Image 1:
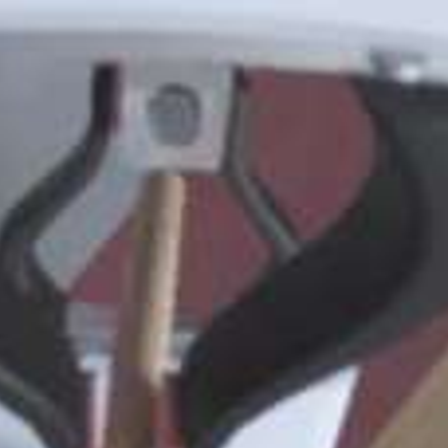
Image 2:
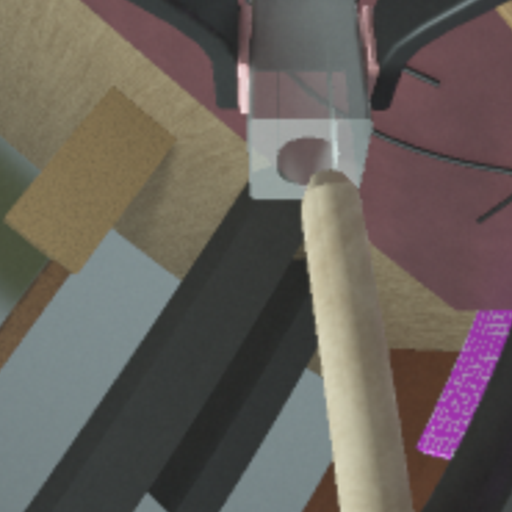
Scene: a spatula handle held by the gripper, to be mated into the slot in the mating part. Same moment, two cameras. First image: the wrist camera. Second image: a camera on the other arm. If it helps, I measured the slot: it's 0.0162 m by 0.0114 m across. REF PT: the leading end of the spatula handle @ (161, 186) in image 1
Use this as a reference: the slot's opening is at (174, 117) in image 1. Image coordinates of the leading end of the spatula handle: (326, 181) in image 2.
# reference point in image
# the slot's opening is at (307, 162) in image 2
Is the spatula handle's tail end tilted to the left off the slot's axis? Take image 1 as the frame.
Yes

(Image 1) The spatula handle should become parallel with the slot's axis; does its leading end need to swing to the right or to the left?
Left

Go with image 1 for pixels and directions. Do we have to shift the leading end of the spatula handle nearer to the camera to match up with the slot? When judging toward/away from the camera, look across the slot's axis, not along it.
Yes

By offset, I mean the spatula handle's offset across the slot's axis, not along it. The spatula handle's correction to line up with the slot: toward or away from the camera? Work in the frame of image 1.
Toward

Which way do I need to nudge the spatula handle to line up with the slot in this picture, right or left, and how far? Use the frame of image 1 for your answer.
Right, 4 mm

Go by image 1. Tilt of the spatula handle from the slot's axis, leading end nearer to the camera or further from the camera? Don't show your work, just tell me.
Further

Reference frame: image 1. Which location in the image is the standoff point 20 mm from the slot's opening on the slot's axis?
(178, 171)

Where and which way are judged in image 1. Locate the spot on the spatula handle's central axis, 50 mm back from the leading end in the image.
(140, 347)

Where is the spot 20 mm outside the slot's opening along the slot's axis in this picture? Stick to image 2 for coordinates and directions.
(310, 258)

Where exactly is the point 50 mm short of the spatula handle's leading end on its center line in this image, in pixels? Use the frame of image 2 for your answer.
(373, 493)

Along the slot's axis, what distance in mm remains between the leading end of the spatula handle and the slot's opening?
11 mm

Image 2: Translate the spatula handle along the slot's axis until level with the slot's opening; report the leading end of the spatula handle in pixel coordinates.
(322, 128)

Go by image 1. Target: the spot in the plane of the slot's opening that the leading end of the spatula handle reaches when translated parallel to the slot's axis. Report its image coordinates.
(160, 156)
